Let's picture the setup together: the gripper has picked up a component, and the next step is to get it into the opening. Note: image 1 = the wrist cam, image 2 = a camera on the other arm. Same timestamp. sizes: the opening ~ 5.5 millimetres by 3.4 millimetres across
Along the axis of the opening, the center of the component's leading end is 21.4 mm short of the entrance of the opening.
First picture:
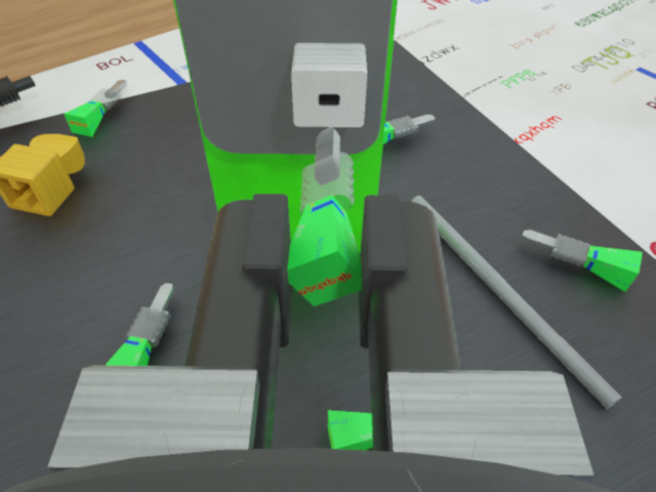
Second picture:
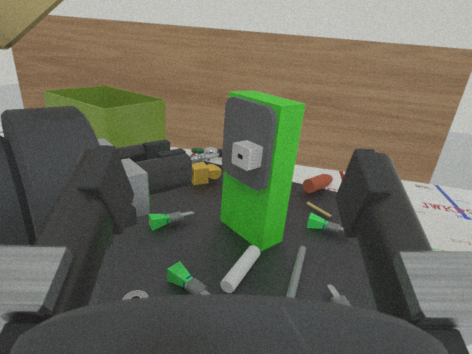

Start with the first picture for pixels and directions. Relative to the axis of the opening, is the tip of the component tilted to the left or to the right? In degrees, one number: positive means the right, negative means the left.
0
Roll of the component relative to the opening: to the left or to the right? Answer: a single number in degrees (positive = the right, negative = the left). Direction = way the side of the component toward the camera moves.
-31
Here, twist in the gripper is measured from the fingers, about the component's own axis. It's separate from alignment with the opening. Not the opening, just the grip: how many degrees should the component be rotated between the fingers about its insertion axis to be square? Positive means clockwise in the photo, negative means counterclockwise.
31°
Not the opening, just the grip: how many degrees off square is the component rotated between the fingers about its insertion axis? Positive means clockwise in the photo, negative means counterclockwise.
-31°
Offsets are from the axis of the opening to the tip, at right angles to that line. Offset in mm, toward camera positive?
5 mm
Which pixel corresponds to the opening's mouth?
(329, 100)
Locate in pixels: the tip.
(328, 131)
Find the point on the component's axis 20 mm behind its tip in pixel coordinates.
(326, 190)
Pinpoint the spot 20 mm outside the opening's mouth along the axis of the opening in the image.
(328, 146)
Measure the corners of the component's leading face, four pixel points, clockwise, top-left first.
(320, 131), (331, 126), (335, 131), (324, 136)
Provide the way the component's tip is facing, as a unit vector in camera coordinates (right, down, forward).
[0.01, -0.75, 0.66]
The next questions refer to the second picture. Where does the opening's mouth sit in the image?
(240, 156)
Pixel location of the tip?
(218, 154)
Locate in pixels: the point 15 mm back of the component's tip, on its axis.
(200, 158)
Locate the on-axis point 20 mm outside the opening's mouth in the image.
(219, 161)
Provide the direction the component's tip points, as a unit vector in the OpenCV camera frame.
[0.76, -0.21, 0.61]
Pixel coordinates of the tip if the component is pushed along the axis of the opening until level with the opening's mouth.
(240, 149)
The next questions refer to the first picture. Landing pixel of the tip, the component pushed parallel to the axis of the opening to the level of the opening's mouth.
(329, 81)
